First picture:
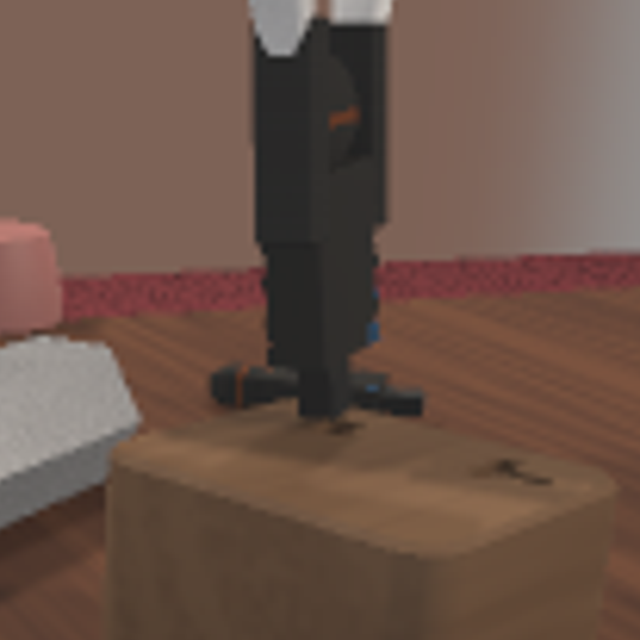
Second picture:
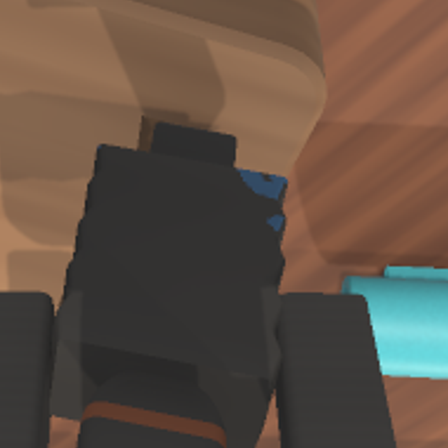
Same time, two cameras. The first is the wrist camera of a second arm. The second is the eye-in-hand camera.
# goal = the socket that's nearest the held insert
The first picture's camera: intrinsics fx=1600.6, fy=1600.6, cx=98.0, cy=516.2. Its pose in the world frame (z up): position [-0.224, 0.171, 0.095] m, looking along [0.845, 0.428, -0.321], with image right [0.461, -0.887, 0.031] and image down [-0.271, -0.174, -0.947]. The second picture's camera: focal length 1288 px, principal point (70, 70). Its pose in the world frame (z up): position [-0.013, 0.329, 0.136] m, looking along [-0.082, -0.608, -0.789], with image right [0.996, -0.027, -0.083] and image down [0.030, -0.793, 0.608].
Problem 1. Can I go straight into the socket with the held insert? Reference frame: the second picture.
No. Tilt the held insert's rear end 4° right and 6° farther from the camera, pivoting on its tip. Roll it 11° clockwise, as seen from its rear end. Move the held insert 0.16 cm left and 0.16 cm farther from the camera. Then guide it straight in.
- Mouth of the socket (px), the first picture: (334, 427)
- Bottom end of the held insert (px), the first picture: (327, 414)
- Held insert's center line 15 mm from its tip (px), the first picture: (322, 311)
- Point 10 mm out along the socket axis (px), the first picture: (339, 358)
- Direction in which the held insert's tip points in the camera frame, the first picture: [0.09, 0.94, 0.34]
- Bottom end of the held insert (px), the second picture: (193, 144)
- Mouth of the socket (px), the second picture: (177, 148)
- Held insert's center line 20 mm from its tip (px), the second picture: (174, 273)
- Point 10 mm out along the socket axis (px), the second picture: (175, 215)
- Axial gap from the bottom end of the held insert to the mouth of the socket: 0.13 cm
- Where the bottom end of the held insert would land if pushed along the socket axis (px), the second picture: (193, 136)
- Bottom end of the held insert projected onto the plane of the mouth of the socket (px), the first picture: (327, 422)
